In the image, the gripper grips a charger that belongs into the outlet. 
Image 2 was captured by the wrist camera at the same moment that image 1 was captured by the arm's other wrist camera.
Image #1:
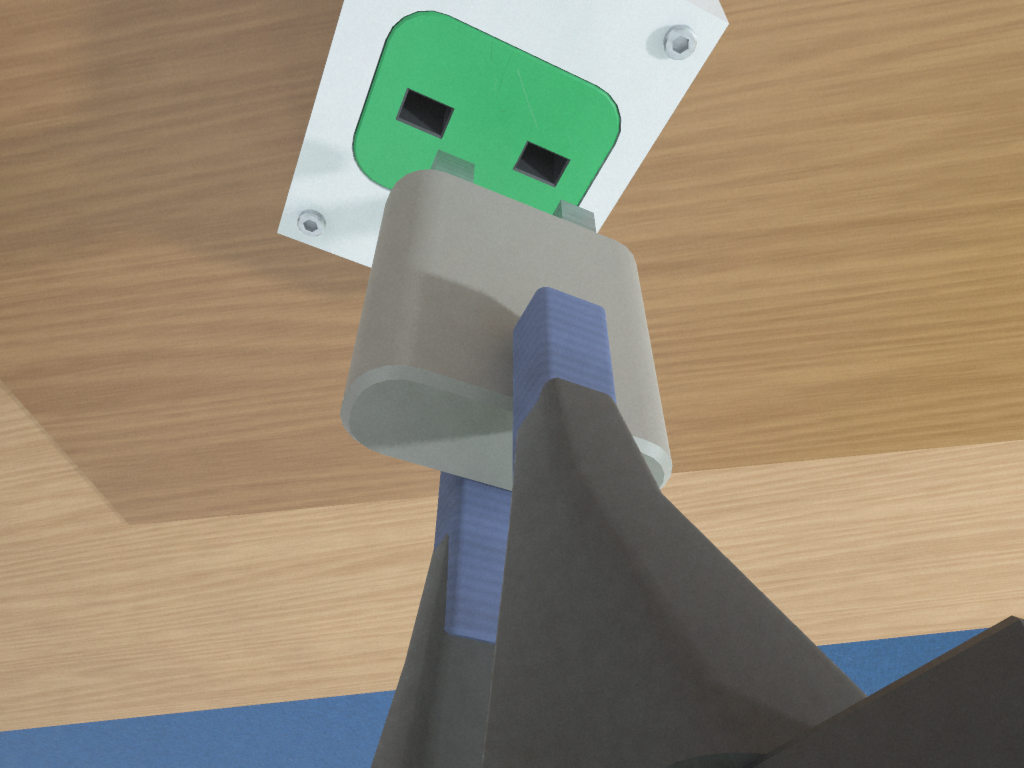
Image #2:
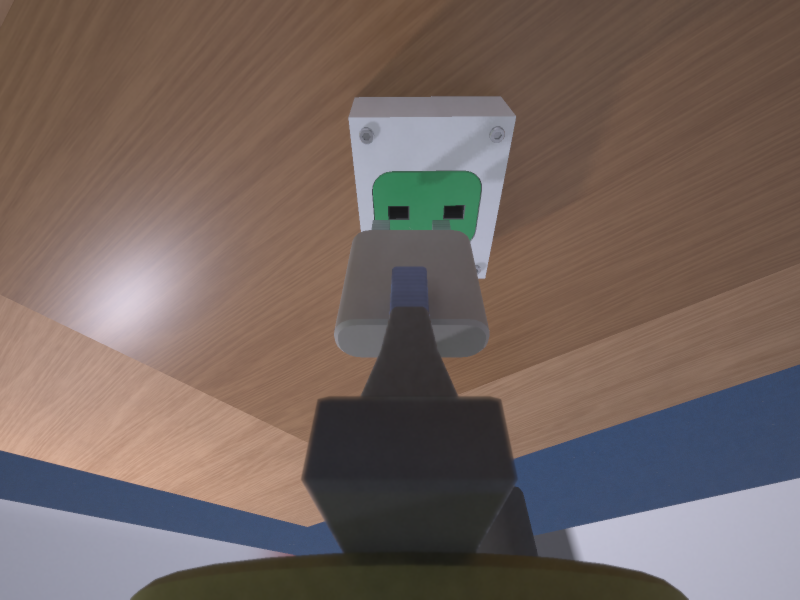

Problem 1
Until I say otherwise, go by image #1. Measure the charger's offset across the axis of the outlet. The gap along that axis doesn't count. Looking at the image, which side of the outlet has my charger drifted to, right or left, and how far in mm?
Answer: Right, 5.7 mm
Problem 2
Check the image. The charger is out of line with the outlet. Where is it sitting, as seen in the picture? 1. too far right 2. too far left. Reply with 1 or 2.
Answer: 1
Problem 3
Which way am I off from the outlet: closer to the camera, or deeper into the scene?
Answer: Deeper into the scene.
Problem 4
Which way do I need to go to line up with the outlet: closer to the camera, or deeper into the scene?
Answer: Closer to the camera.
